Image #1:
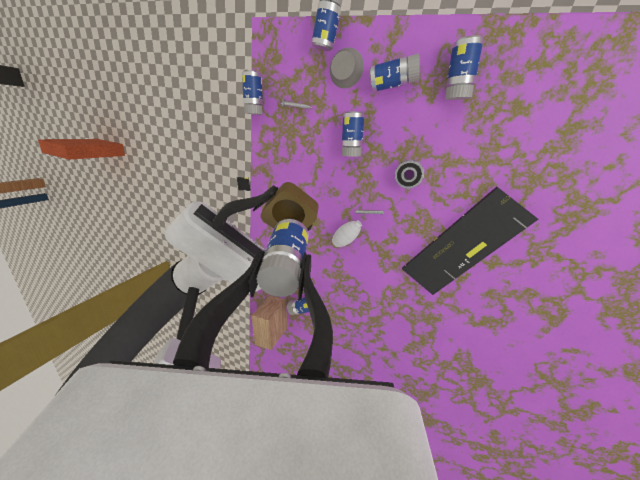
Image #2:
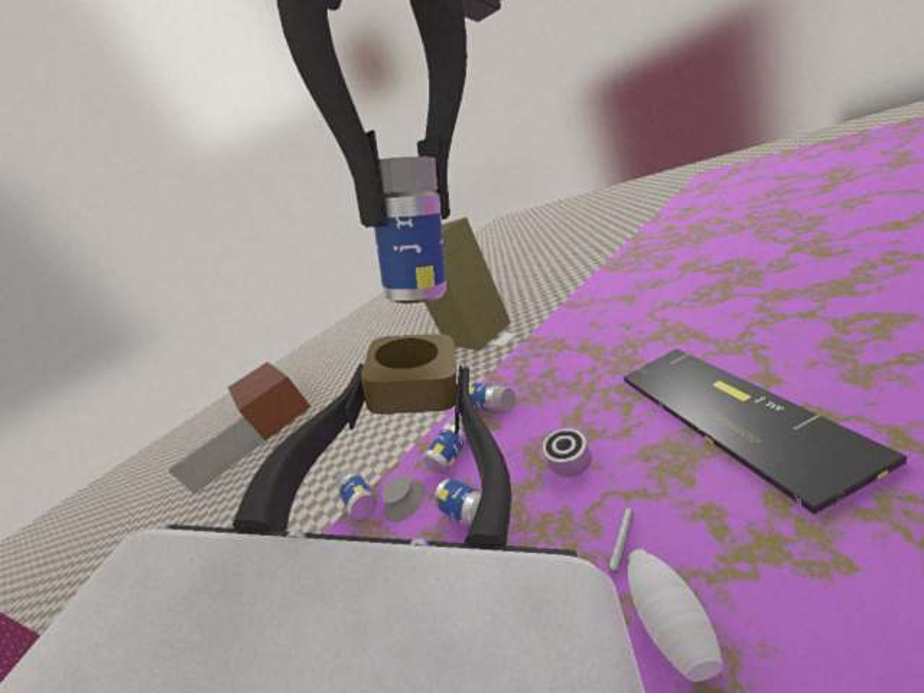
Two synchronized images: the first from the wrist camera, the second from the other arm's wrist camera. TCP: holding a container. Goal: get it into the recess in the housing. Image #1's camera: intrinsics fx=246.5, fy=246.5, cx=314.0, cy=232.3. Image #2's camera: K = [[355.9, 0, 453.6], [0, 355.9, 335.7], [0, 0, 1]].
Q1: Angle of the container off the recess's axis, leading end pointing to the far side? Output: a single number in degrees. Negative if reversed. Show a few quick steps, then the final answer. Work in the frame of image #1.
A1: Leading end at (291, 232)
50 mm back along its center line: (279, 274)
If it were straight, that would be at (278, 279)
The difference has a component of 4.6 px to the near side
At about 0.93 px/mm, that's 4.6 / 0.93 = 4.9 mm
Its back end leans asin(4.9 / 50) = 6° that way, so its leading end points to the far side
Final answer: 6
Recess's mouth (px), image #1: (288, 213)
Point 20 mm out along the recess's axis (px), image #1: (283, 227)
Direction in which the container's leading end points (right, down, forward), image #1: [0.08, -0.56, 0.82]
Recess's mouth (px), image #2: (406, 352)
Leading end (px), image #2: (415, 295)
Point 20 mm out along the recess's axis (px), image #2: (403, 314)
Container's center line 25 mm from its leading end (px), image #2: (409, 241)
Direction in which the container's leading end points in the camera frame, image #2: [0.06, 0.93, 0.37]
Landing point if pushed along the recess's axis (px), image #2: (418, 346)
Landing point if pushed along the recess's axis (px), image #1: (296, 214)
